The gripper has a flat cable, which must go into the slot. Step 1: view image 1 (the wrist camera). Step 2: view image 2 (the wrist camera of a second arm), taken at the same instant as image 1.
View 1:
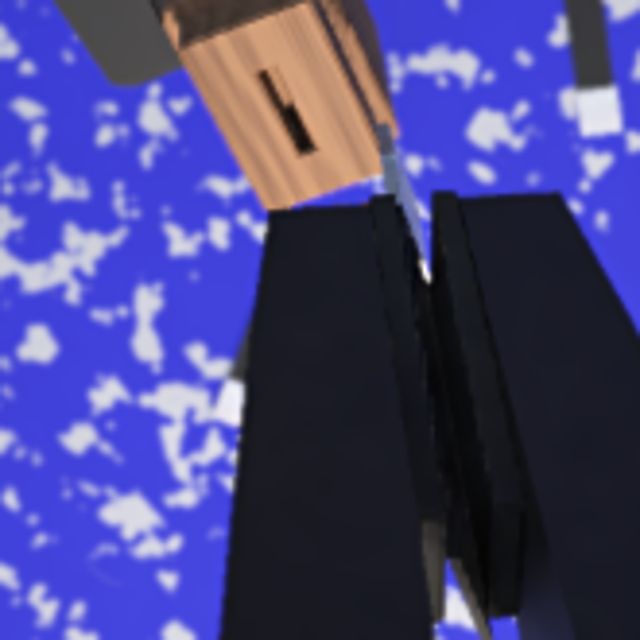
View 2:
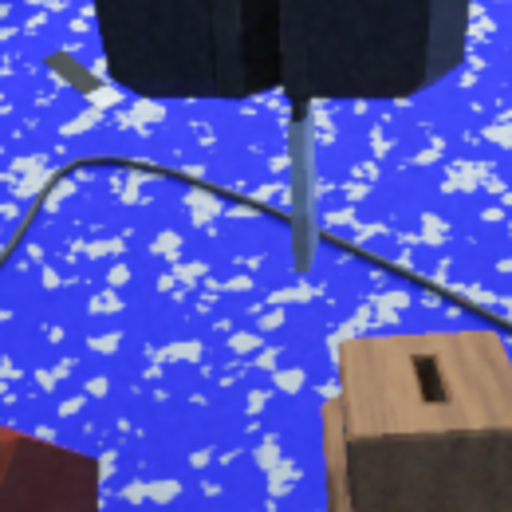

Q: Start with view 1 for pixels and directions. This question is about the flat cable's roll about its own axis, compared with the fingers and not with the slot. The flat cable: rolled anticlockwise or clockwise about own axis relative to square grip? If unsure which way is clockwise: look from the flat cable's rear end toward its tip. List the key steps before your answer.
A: Across its tip, its midline runs from (389, 166) to (402, 162)
Square in the fingers, that would run from (389, 165) to (403, 164)
So it's rolled about 15° anticlockwise
So: anticlockwise
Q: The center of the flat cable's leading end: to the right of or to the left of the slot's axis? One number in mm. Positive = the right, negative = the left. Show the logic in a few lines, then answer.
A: Tip at (396, 164), slot at (286, 112)
Gap along the axis ≈ 8.2 mm
Pushed straight in, it lands at (385, 107)
Its miss has a component of 97.9 px to the right
Scale that way ≈ 11.43 px/mm
Offset = 97.9 / 11.43 = 8.6 mm
So: 8.6
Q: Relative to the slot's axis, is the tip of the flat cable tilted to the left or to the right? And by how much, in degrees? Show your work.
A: Tip at (396, 164)
30 mm back along its center line: (447, 464)
If it were straight, that would be at (453, 454)
The difference has a component of 6.7 px to the left
At about 15.86 px/mm, that's 6.7 / 15.86 = 0.4 mm
Its rear end leans asin(0.4 / 30) = 1° that way, so its tip points to the right
So: right, 1°
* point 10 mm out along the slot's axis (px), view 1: (292, 183)
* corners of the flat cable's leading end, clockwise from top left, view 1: (374, 125), (388, 121), (416, 202), (404, 205)
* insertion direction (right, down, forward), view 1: [-0.06, -0.49, 0.87]
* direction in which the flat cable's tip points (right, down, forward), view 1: [-0.05, -0.52, 0.85]
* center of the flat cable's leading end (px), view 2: (306, 257)
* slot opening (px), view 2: (430, 377)
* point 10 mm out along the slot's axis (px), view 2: (425, 237)
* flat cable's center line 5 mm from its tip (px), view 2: (303, 186)
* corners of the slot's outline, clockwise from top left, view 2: (412, 356), (434, 354), (448, 401), (424, 402)
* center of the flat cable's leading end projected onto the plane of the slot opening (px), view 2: (313, 369)
